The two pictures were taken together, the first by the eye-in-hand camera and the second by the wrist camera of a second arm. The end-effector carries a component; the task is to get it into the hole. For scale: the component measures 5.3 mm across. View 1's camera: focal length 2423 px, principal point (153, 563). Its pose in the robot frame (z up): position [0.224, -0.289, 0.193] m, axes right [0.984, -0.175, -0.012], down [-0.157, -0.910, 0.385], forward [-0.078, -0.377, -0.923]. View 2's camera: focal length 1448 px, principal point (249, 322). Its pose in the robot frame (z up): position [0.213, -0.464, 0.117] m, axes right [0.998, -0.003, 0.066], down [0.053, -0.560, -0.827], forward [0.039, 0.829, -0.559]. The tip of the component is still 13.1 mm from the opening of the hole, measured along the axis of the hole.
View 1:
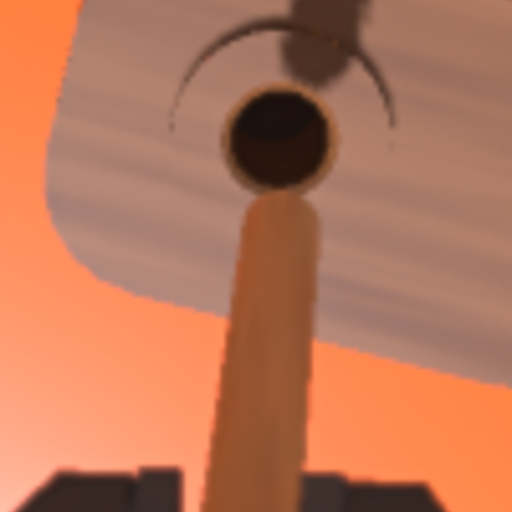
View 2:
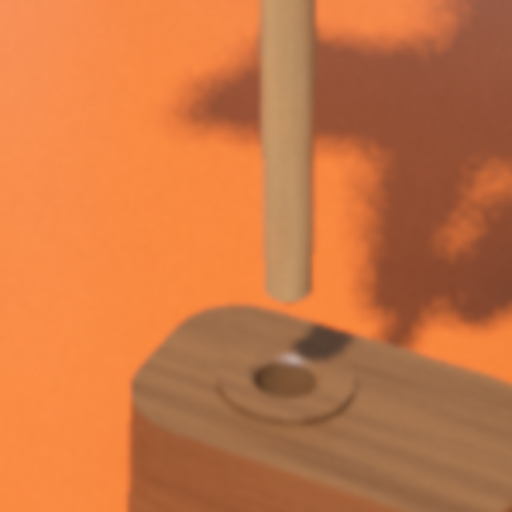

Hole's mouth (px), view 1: (280, 141)
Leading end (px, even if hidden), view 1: (281, 224)
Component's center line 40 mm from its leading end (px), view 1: (254, 481)
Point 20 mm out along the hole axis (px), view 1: (291, 210)
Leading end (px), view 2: (288, 292)
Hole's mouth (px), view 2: (285, 376)
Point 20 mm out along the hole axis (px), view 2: (300, 225)
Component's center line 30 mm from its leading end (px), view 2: (287, 42)
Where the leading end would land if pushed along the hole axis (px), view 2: (279, 389)
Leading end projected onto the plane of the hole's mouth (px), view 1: (274, 178)

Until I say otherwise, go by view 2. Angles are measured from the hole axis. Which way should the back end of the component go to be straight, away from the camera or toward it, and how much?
Away from the camera, 5 degrees.

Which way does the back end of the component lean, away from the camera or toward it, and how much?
Toward the camera, 5 degrees.

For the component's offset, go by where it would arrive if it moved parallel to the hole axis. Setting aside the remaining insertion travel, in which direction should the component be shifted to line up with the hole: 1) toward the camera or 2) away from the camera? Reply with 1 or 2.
2

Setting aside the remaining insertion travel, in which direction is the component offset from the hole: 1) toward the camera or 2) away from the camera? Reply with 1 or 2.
1

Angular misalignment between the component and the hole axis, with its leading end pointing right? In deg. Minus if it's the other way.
5

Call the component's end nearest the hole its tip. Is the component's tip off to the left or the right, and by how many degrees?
The right, 5°
